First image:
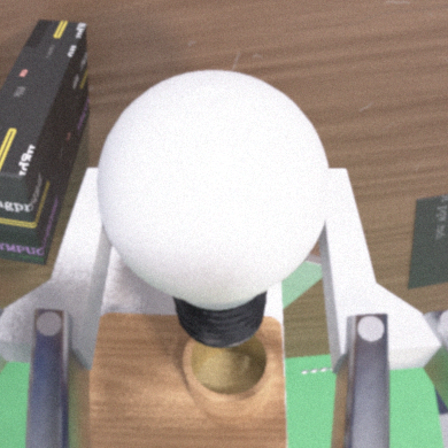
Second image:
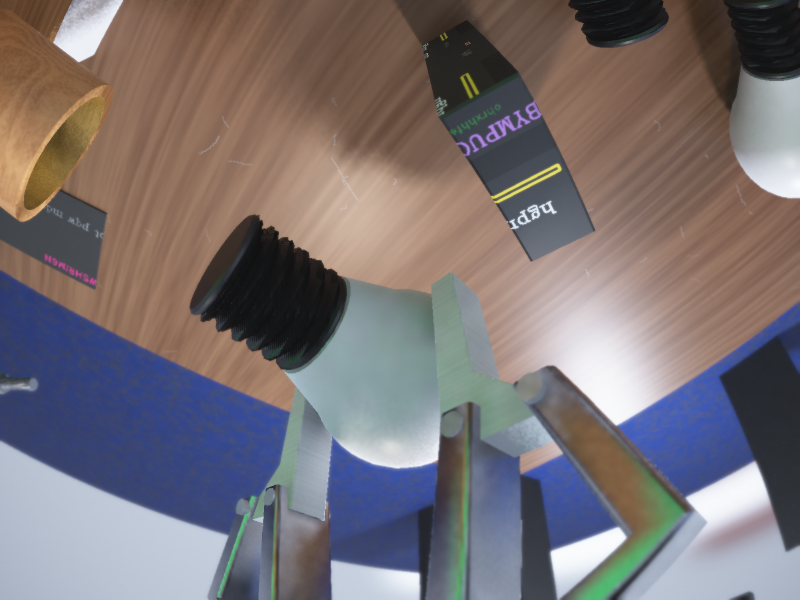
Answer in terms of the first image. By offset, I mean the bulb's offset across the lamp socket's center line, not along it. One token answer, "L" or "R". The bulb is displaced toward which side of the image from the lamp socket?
L
